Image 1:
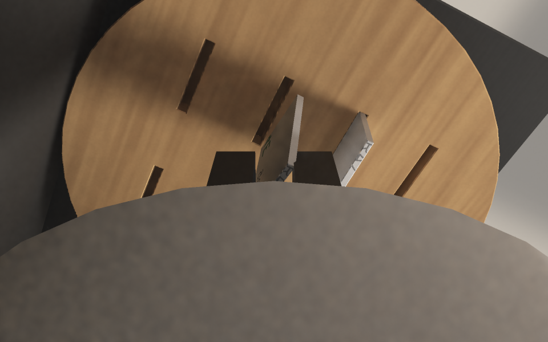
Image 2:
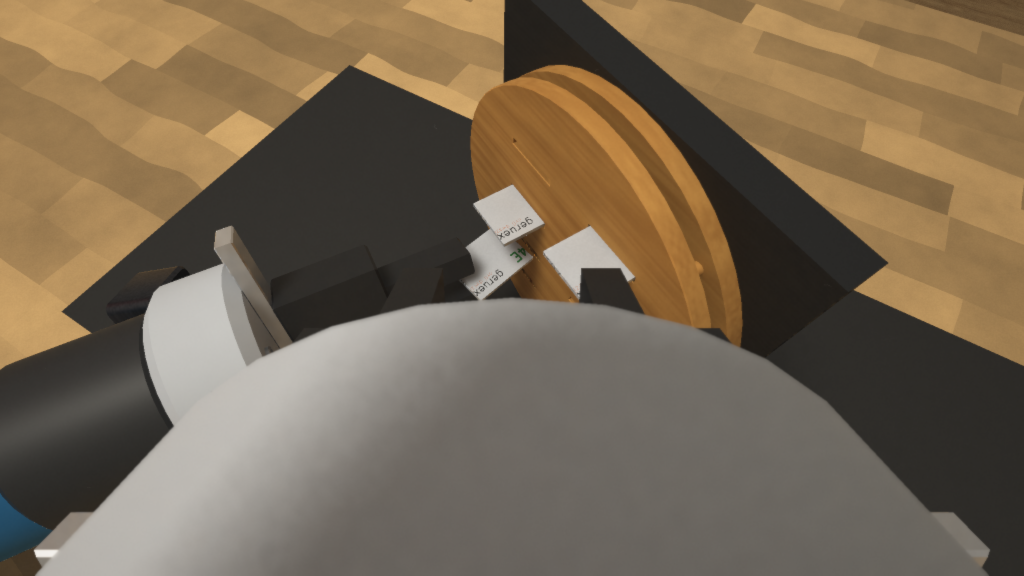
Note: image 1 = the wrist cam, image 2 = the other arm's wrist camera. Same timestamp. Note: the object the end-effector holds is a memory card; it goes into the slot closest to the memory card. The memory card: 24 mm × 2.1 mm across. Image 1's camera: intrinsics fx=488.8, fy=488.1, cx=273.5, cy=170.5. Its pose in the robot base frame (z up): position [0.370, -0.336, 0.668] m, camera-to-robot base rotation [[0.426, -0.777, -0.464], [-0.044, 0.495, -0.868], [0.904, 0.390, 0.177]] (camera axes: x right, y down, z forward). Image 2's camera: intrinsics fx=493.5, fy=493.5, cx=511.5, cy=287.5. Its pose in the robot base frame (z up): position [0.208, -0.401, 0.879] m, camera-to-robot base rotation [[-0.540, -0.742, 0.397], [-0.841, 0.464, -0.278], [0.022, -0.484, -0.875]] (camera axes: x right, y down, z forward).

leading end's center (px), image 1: [281, 123]
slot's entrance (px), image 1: [271, 112]
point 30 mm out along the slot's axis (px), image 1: [266, 156]
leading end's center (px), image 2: [514, 241]
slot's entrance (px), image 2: [524, 240]
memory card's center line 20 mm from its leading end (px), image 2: [482, 266]
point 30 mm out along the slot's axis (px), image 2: [469, 269]
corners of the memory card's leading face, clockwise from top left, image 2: [496, 223], [533, 257], [533, 259], [496, 226]
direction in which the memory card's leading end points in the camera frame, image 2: [0.71, -0.60, 0.37]
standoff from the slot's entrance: 6 mm
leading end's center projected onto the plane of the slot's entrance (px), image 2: [524, 236]
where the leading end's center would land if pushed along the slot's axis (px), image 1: [282, 116]

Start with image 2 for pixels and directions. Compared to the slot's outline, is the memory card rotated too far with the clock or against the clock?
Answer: with

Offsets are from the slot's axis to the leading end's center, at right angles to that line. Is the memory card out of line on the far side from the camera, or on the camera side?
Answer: On the camera side, 3 mm.

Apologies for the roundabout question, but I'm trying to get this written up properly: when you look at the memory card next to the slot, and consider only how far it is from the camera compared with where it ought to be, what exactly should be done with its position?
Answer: Move it farther from the camera

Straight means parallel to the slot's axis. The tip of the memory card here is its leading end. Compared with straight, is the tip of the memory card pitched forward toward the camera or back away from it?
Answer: The tip is pitched back away from the camera.

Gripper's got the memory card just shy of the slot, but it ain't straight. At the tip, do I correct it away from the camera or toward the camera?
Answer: Toward

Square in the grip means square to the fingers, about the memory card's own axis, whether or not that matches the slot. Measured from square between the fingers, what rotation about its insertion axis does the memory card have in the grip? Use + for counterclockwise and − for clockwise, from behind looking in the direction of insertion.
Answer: -28°

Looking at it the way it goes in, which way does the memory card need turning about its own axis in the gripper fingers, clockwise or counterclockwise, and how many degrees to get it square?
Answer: 28° counterclockwise
